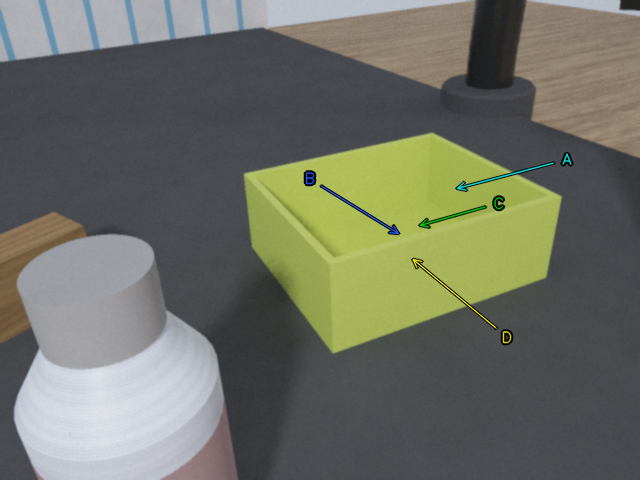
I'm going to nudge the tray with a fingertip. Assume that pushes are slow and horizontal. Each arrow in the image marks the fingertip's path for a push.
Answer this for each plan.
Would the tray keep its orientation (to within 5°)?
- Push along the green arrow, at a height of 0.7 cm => No.
